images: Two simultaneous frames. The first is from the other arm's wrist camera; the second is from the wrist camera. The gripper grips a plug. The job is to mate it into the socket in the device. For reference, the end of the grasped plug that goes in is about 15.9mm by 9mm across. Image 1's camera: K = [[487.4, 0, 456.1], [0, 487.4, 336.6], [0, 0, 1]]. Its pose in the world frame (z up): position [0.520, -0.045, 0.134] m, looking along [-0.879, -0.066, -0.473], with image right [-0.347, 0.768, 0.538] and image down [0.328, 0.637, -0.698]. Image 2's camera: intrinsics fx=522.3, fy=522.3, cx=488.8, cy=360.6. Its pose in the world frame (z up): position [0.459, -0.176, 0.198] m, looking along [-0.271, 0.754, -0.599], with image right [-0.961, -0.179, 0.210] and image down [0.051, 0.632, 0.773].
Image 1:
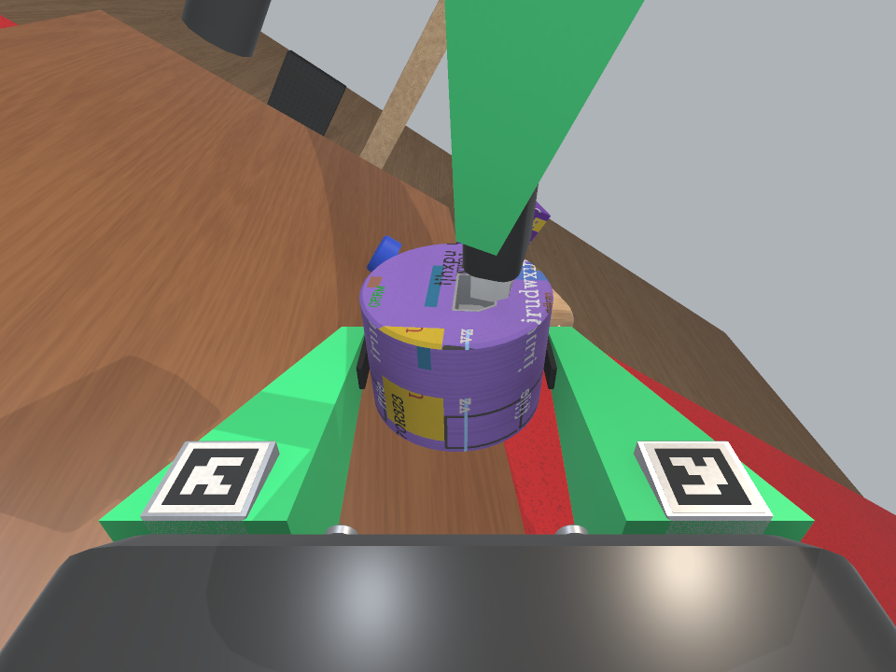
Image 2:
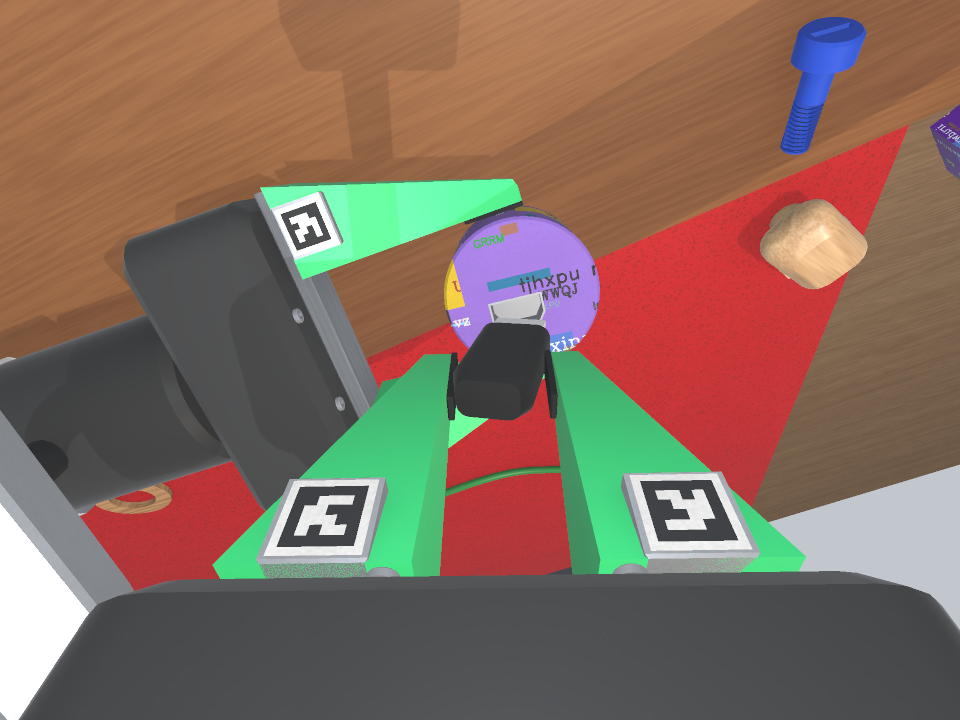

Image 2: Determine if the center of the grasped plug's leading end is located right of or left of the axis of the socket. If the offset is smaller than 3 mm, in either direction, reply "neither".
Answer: neither

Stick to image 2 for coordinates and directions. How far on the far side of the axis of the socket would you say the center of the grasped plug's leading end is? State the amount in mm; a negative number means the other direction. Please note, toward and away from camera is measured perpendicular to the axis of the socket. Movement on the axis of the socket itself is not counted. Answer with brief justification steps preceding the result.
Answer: Image 2: leading end at (521, 331), socket at (518, 313)
Image 1: leading end at (495, 279), socket at (475, 291)
Let g be the gap along the axis, d the offset away from image 2's camera, and s the offset to the right in image 2
s ≈ 0.3 mm
In image 2 it looks 6.0 mm out along the axis: 0.29 g + 0.96 d = 6.0
In image 1 it looks 3.2 mm out along the axis: 0.84 g - 0.06 d + 0.54 s = 3.2
Solving: g = 4.0 mm, d = 5.0 mm
=> 5.0

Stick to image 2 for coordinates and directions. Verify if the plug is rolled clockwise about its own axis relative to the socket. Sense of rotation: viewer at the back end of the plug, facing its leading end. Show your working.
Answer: Across its leading end, its midline runs from (498, 330) to (545, 332)
Matched to the socket, that would run from (498, 334) to (545, 327)
So it's rolled about 12° clockwise
=> Yes

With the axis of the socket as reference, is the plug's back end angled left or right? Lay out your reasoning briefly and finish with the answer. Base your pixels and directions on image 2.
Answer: Leading end at (521, 331)
30 mm back along its center line: (501, 371)
If it were straight, that would be at (526, 366)
The difference has a component of 25.2 px left
At about 3.62 px/mm, that's 25.2 / 3.62 = 7.0 mm
Its back end leans asin(7.0 / 30) = 13° that way, so its leading end points right
=> Left

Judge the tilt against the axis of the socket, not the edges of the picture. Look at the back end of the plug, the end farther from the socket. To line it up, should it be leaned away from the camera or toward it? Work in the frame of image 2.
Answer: Toward it

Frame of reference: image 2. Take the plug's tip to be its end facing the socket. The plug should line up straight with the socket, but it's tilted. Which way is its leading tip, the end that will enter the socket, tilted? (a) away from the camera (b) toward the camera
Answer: b
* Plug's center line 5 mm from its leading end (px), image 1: (496, 265)
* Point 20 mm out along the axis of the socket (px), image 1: (477, 220)
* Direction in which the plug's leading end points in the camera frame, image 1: [0.01, 0.62, 0.78]
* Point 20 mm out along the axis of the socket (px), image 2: (520, 332)
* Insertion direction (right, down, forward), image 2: [0.01, -0.37, 0.93]
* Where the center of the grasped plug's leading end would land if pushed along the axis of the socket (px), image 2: (521, 327)
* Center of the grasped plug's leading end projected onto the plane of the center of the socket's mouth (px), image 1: (494, 292)

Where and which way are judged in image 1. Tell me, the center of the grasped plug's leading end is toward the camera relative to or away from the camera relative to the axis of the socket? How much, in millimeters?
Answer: 0.2 mm toward
